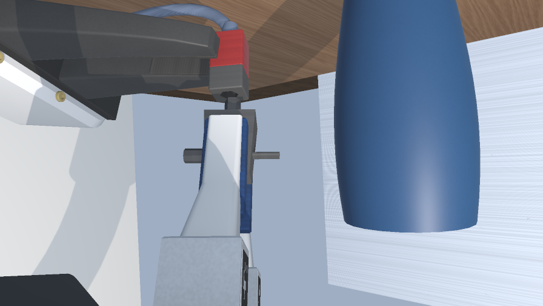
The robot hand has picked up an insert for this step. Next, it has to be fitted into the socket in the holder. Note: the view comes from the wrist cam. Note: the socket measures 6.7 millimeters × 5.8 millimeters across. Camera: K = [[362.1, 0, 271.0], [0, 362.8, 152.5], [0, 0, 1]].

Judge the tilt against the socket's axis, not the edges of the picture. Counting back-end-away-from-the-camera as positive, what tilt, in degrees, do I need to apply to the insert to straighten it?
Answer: 8 degrees

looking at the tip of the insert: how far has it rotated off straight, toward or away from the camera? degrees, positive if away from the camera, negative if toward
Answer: +8°

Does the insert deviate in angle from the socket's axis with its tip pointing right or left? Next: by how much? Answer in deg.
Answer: Right, 2°

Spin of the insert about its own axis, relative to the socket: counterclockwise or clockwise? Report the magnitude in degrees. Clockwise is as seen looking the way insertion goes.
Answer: Hard to tell from this view: probably between 18° clockwise and 11° counterclockwise. I'd look again from closer, or from another side.

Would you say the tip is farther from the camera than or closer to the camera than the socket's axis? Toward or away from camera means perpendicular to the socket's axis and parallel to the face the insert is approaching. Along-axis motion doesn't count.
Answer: Closer

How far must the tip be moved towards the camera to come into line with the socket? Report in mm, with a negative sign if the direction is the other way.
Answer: -1.3
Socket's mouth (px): (229, 95)
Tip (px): (233, 100)
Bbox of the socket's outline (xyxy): [220, 91, 237, 98]
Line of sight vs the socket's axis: 64°
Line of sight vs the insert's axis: 57°
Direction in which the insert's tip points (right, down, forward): [0.00, -0.91, 0.42]
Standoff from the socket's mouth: 2.9 mm
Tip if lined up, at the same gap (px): (229, 102)
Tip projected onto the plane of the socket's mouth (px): (233, 93)
